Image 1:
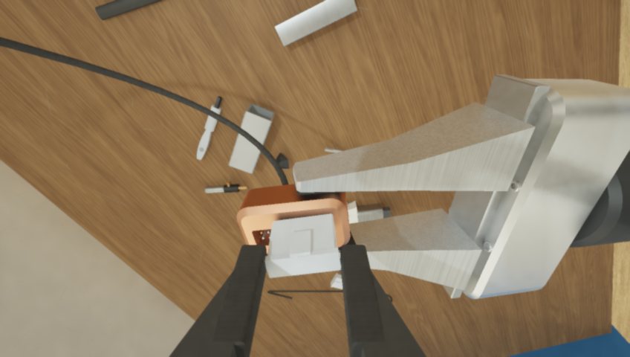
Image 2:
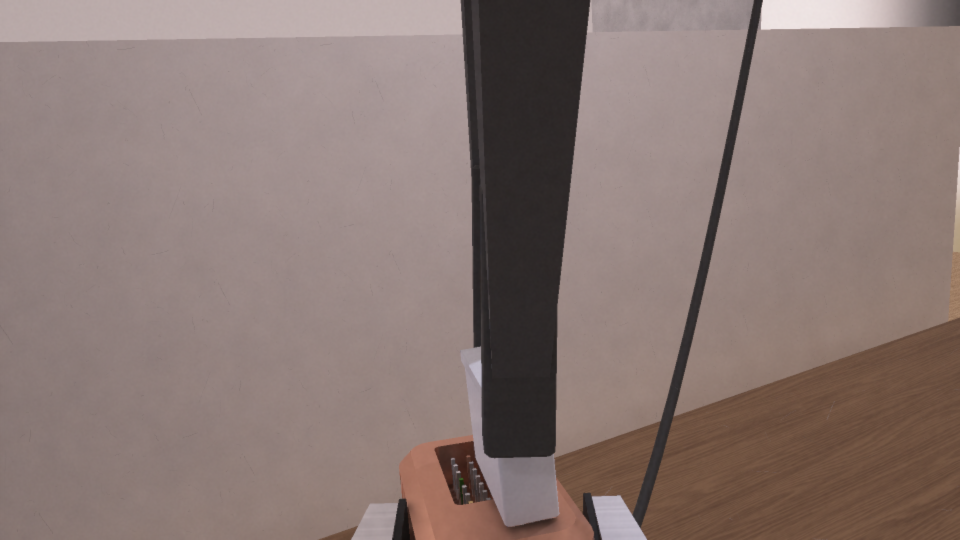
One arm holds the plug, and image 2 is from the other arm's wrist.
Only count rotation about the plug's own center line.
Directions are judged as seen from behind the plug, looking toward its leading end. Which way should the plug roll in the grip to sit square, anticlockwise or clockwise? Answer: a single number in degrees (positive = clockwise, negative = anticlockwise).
9
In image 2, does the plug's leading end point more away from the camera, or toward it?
Away
